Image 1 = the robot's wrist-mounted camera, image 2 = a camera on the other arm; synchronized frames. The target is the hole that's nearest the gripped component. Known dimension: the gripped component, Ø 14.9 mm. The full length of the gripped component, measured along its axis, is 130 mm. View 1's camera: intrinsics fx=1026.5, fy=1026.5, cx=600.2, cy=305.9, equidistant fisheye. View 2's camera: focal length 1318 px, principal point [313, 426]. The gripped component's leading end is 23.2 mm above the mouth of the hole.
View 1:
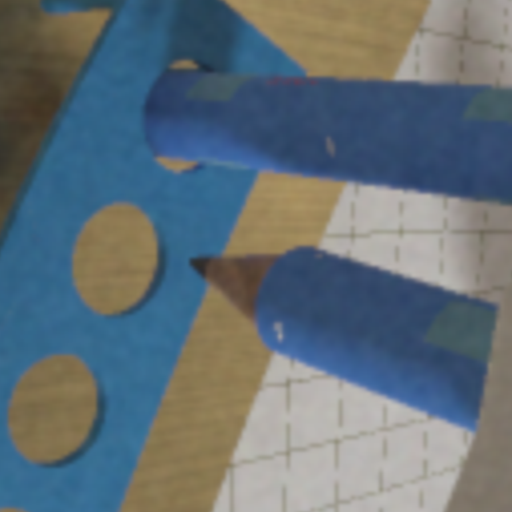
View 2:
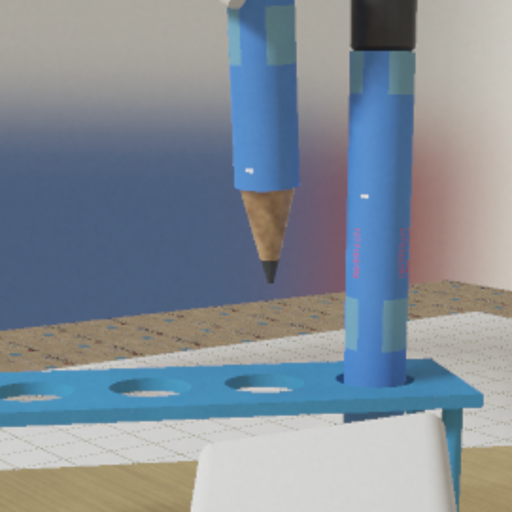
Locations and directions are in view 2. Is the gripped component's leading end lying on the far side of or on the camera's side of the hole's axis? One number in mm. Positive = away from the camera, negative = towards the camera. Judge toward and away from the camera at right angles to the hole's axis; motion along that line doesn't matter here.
3.4

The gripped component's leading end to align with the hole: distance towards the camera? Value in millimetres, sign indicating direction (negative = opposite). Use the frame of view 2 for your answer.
3.4

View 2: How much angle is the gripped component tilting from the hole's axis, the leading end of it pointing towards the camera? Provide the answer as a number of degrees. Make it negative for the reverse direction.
-5

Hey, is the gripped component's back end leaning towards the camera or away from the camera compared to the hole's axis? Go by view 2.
Towards

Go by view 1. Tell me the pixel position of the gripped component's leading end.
[192, 262]

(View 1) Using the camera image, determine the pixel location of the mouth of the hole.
[121, 260]

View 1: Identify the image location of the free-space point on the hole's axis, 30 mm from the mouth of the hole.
[229, 290]

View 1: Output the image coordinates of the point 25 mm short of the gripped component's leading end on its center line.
[309, 305]

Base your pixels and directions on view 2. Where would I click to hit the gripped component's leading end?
[270, 282]

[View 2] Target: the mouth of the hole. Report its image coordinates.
[264, 382]

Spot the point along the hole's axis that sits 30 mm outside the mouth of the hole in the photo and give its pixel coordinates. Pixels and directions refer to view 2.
[264, 255]

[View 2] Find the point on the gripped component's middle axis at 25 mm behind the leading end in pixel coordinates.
[266, 175]

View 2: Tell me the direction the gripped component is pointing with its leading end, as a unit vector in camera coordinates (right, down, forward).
[0.02, 0.94, 0.34]

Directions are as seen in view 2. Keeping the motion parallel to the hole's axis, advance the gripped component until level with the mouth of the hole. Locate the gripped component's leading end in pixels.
[270, 379]

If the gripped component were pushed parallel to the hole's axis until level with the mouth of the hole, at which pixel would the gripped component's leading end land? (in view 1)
[112, 241]

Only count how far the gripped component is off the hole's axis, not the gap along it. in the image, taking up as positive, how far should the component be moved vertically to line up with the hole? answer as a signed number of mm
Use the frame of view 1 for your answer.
-2.6 mm

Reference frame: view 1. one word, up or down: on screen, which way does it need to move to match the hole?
down

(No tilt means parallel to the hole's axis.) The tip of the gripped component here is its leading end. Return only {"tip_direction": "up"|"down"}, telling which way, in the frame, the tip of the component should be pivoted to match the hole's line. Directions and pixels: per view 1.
{"tip_direction": "down"}

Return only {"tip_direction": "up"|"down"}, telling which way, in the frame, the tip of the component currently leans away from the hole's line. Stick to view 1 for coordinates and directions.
{"tip_direction": "up"}
